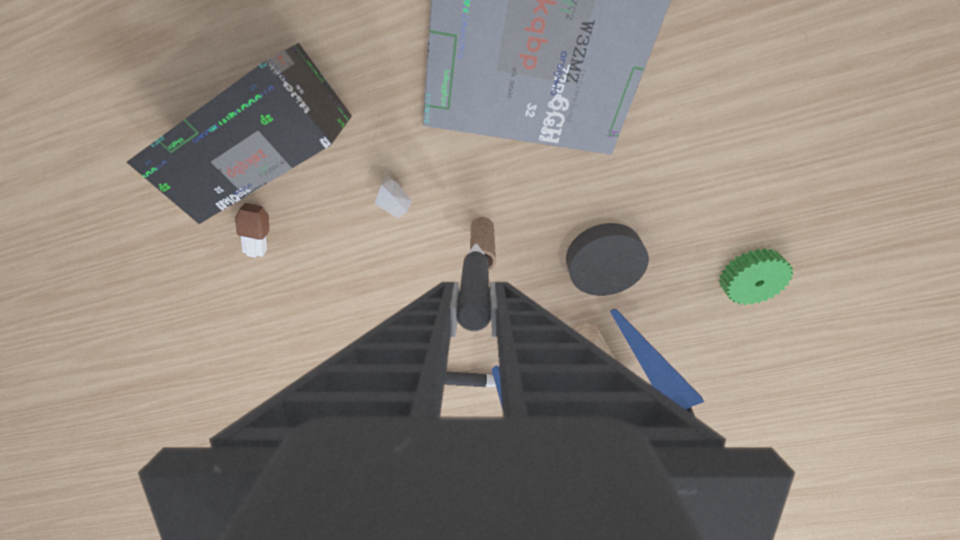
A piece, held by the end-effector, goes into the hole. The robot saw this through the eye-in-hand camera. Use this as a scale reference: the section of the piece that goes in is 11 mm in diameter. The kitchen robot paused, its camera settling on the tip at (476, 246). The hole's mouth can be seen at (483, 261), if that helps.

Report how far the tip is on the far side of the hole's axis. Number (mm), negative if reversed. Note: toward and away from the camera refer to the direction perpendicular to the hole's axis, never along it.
-14
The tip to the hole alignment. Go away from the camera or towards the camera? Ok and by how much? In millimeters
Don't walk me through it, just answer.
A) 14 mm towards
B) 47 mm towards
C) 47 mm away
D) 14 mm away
D
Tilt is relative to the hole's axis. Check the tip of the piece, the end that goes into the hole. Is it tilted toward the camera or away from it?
Away from it
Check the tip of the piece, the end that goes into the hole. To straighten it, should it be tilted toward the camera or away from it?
Toward the camera
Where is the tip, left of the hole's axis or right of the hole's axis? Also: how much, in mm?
Left, 4 mm
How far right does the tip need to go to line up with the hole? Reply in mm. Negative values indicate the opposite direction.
4
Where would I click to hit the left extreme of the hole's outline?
(472, 261)
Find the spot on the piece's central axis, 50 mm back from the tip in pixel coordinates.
(475, 278)
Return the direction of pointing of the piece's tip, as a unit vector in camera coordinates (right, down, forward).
[0.00, -0.32, 0.95]
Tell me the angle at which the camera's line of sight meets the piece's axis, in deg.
15.2°
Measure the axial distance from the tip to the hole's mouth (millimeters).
5 mm
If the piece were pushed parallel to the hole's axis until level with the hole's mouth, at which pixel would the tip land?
(476, 240)
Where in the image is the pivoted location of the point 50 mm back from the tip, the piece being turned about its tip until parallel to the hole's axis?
(476, 314)
